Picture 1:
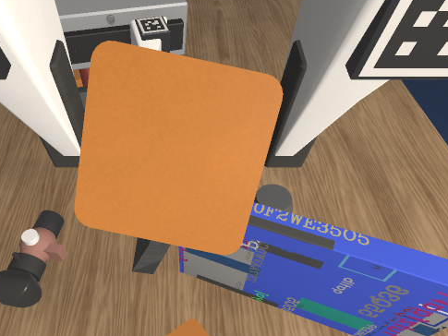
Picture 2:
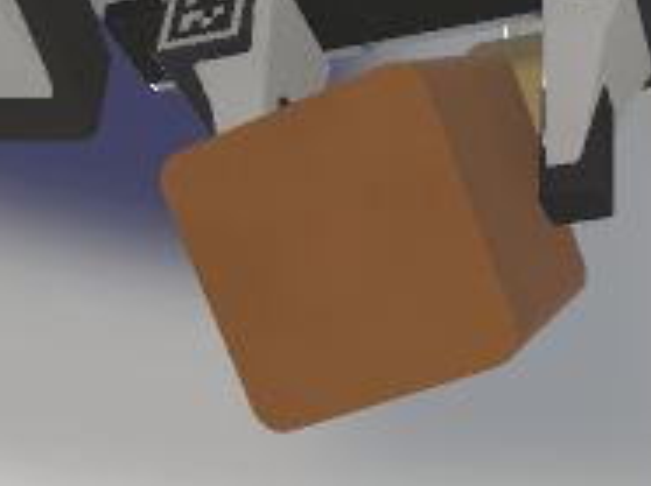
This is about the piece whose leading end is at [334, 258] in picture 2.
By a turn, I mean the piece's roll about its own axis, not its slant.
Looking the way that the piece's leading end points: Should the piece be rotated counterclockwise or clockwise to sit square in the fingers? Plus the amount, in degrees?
Counterclockwise, 12 degrees

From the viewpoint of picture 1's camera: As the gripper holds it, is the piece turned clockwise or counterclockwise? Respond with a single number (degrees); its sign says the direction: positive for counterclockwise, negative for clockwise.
-12

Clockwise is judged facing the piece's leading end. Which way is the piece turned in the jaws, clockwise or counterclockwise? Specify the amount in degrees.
Counterclockwise, 12 degrees
